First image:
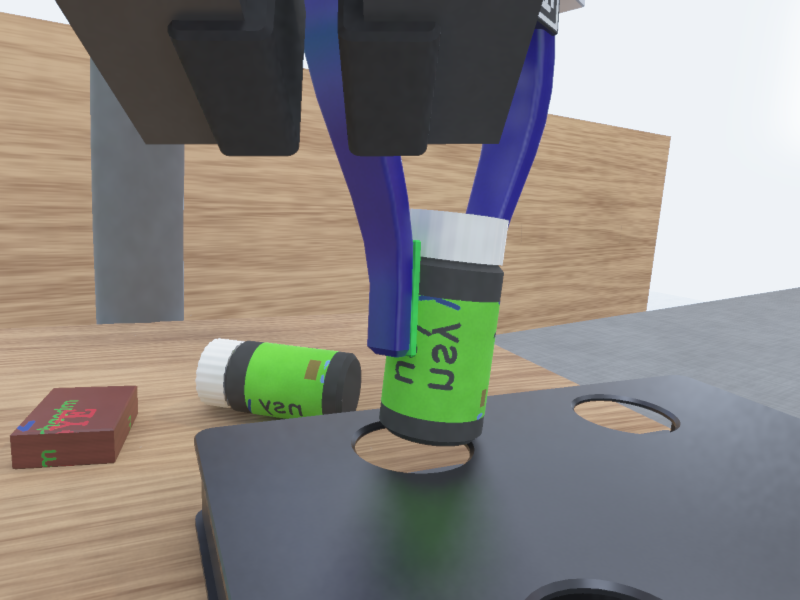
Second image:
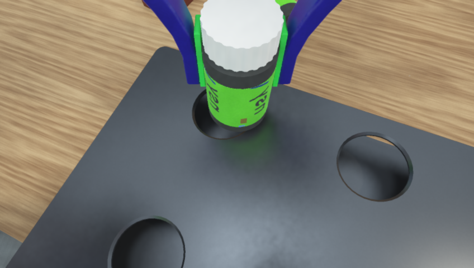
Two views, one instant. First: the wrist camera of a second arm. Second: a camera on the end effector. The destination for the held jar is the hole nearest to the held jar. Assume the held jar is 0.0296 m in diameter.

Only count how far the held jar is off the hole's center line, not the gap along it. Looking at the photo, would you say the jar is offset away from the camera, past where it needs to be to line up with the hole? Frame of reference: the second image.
No
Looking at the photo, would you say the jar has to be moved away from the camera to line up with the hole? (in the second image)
Yes
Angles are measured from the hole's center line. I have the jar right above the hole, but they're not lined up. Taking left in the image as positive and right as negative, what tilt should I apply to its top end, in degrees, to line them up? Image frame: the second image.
5.9°
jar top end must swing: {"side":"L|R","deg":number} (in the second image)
{"side":"L","deg":5.9}
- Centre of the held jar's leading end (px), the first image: [429, 429]
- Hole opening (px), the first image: [412, 443]
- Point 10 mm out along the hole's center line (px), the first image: [414, 409]
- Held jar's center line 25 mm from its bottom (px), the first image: [440, 344]
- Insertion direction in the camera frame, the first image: [-0.06, 0.98, 0.19]
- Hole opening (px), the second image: [224, 109]
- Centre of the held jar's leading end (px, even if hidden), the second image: [237, 107]
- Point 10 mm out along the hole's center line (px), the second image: [221, 100]
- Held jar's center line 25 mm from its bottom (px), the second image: [238, 79]
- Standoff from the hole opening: 1.9 mm
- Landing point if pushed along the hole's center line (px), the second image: [237, 109]
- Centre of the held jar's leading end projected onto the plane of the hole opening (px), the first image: [429, 435]
